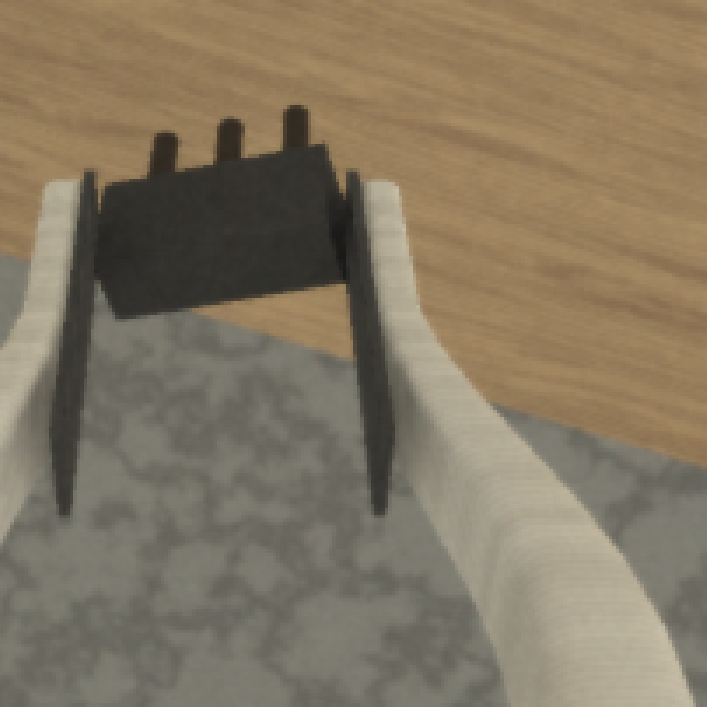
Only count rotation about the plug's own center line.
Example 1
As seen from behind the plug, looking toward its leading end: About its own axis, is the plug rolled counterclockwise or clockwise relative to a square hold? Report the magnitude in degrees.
17° counterclockwise
